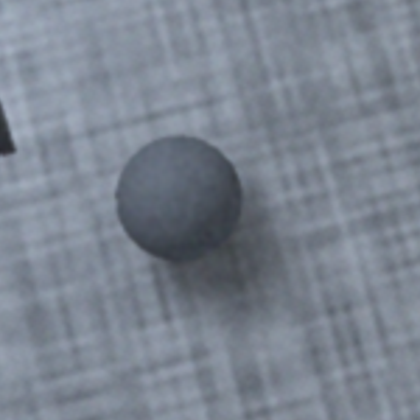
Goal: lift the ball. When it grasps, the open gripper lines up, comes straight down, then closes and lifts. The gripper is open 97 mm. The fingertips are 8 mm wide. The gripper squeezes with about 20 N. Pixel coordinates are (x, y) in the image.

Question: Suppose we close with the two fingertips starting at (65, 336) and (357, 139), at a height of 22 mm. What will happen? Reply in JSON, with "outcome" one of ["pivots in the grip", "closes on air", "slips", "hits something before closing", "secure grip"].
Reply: {"outcome": "slips"}
